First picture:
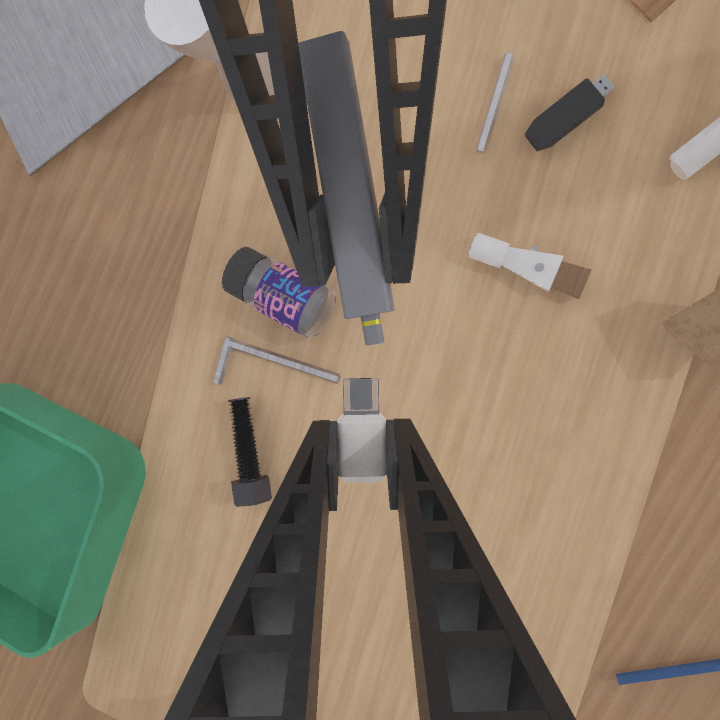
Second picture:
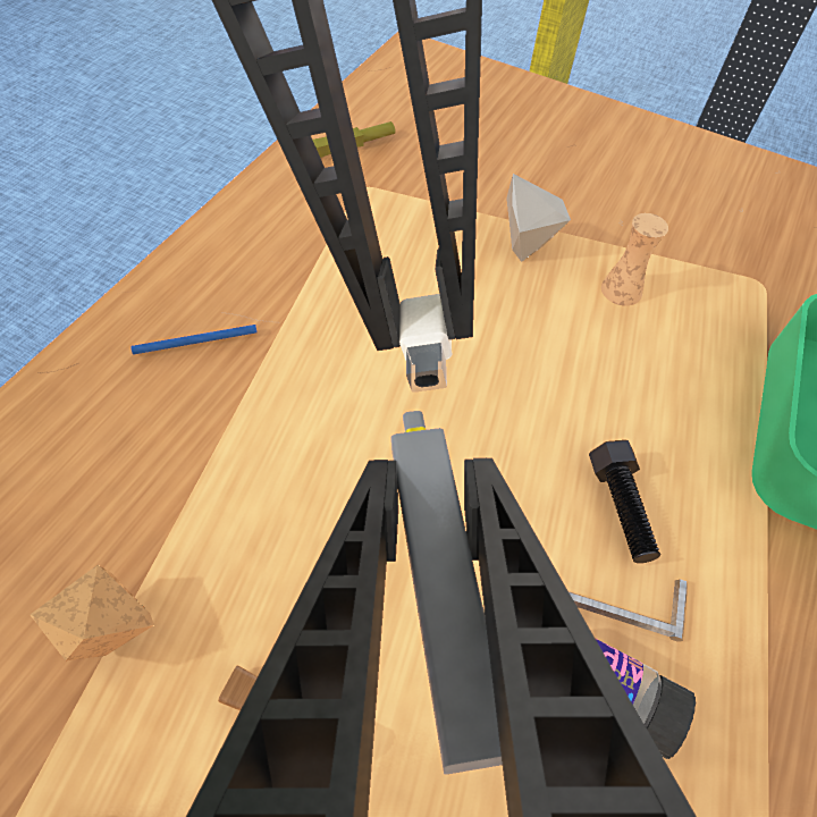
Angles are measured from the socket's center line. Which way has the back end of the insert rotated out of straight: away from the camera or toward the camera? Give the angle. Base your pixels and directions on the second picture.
Toward the camera, 2°

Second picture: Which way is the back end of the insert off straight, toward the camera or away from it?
Toward the camera, by 2°.

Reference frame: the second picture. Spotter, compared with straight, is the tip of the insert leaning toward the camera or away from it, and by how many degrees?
Away from the camera, 2°

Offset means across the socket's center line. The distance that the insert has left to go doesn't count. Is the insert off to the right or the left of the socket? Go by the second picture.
It's off to the left.

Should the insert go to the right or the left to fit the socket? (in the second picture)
It should go to the right.

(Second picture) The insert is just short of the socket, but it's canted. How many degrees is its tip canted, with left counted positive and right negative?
+9°

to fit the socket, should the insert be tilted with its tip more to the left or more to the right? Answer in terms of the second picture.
right

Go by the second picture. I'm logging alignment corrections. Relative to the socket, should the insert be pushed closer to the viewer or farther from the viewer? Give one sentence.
It should be pushed closer to the viewer.

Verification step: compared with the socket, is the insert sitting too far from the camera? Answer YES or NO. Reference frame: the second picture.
YES

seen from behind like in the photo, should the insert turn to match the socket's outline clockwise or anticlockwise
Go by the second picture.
anticlockwise
